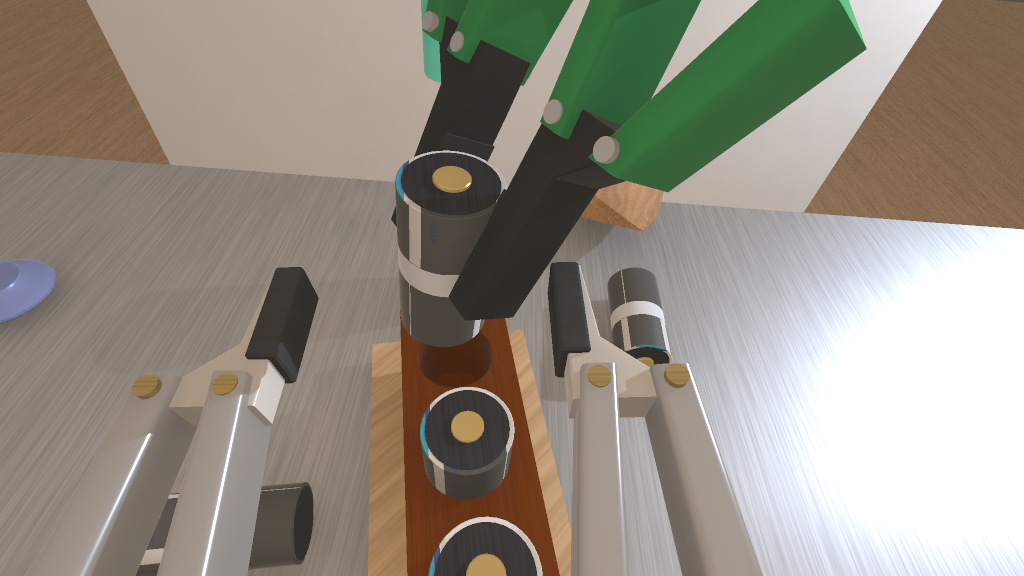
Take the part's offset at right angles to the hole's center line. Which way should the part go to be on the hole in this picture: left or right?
right
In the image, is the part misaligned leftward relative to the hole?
Yes
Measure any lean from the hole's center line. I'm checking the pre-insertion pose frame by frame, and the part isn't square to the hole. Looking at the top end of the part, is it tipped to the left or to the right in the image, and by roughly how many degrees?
To the right, about 3.8°
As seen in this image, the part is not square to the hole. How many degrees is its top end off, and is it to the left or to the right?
3.8 degrees, to the right
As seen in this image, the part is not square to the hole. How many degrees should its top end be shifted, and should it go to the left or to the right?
3.8 degrees, to the left
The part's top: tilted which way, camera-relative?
Toward the camera.
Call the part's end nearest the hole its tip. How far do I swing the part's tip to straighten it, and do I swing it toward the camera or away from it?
1.6°, toward the camera
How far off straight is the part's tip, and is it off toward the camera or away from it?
1.6°, away from the camera
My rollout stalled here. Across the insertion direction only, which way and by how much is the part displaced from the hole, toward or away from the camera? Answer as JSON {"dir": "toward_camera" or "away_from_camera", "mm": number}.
{"dir": "toward_camera", "mm": 2.0}
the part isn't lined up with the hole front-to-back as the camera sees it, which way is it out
forward, toward the camera
